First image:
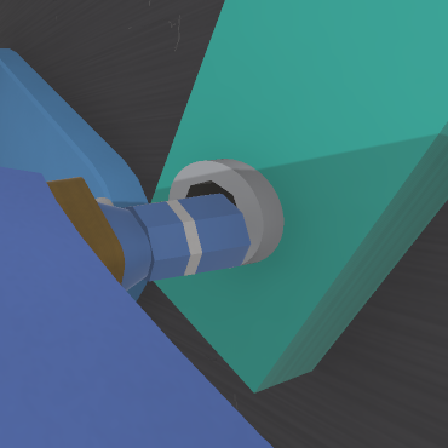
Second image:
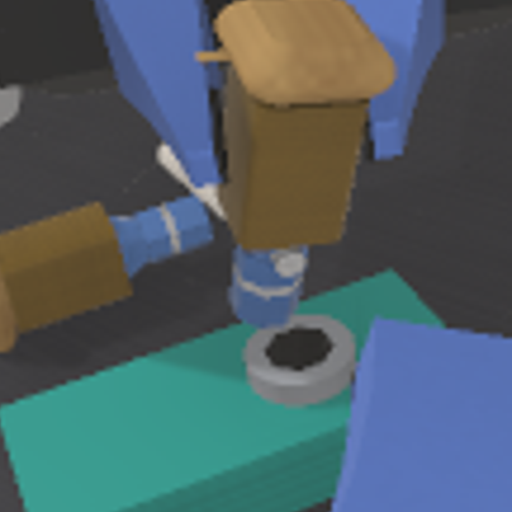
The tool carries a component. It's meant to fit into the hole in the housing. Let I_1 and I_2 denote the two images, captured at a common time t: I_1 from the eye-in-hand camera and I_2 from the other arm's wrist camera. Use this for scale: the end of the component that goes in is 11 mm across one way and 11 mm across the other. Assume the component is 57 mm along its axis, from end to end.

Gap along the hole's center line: 6.0 mm
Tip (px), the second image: (263, 306)
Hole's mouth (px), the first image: (209, 213)
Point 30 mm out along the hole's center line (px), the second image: (276, 203)
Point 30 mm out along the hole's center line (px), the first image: (67, 235)
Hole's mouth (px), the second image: (299, 348)
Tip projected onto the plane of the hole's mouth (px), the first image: (250, 223)

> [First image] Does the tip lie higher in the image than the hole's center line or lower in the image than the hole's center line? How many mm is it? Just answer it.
Lower, 2.8 mm

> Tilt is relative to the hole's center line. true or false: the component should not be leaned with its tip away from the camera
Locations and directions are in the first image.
false
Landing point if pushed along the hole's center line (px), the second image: (267, 332)
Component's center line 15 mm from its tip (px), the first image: (133, 242)
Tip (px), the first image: (223, 228)
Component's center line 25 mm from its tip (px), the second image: (280, 194)

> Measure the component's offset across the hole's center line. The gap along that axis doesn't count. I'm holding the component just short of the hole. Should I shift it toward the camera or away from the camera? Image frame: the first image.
I should shift it away from the camera.

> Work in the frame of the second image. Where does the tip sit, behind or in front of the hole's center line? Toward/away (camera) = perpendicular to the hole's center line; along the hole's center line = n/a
Behind
